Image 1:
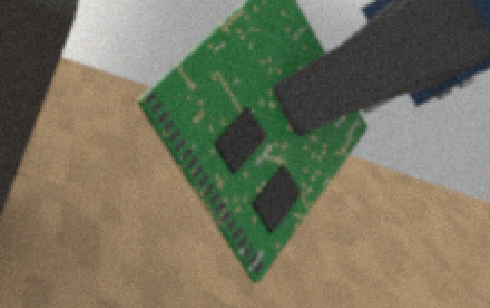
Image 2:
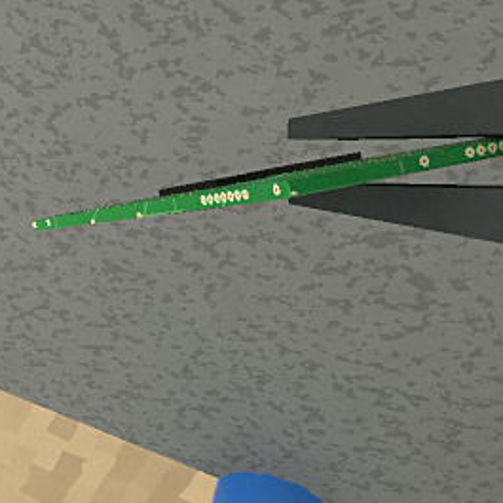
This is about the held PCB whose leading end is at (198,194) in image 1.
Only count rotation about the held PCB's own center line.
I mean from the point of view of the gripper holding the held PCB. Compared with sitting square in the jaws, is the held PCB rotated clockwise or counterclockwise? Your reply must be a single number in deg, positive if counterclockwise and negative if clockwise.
10

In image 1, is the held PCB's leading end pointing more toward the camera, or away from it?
Toward

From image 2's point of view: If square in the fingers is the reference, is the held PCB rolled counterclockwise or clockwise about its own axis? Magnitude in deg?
Counterclockwise, 10°

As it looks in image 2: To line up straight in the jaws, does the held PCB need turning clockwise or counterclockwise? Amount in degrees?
Clockwise, 10°
